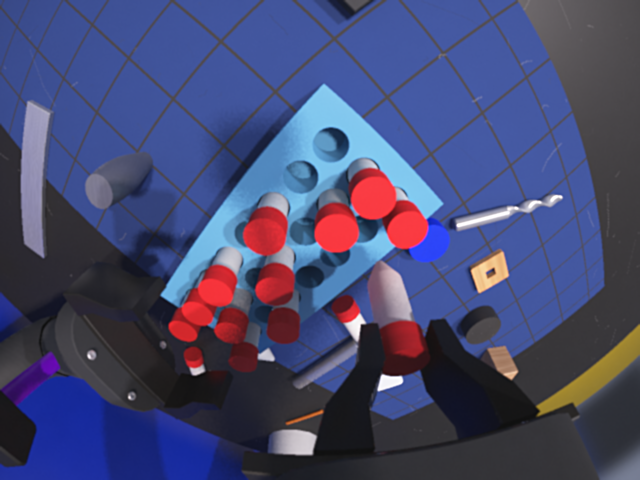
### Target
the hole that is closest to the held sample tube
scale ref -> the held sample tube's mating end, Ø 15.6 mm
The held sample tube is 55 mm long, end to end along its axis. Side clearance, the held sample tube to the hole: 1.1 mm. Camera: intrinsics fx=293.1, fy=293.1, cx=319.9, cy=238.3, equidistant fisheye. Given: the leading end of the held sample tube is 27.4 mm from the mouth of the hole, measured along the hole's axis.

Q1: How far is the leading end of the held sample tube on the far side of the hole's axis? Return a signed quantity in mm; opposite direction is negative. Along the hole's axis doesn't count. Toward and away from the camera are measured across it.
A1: +4.9
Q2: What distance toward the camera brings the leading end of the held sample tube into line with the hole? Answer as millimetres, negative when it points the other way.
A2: +4.9
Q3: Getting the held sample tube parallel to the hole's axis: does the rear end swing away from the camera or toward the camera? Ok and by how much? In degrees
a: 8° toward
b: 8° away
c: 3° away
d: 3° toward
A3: d
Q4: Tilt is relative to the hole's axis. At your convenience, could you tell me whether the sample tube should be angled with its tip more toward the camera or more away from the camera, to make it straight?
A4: Away
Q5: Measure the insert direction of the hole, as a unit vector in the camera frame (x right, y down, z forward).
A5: [-0.01, -0.51, 0.86]
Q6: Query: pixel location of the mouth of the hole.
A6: x=362, y=229
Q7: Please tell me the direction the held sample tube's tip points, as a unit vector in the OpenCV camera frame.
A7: [-0.01, -0.56, 0.83]
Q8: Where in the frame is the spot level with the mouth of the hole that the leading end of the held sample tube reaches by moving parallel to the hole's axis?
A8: x=370, y=234
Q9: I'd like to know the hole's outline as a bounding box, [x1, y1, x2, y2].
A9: [346, 214, 378, 242]
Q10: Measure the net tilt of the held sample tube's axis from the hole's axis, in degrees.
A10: 3°
